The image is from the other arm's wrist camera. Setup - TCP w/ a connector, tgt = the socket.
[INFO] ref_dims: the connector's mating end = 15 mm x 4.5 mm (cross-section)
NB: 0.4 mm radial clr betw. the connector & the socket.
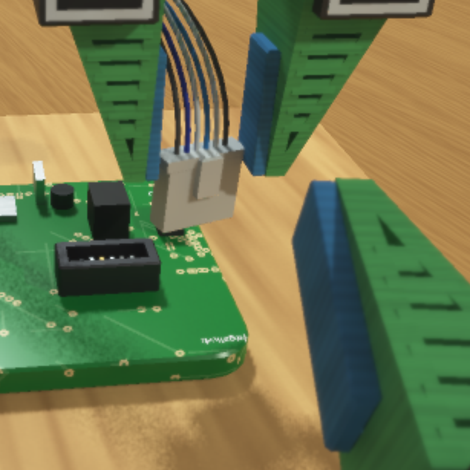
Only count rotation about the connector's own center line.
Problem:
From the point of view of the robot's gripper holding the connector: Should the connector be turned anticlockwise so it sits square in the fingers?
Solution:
No
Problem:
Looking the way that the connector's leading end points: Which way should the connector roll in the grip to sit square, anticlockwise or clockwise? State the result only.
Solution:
Clockwise
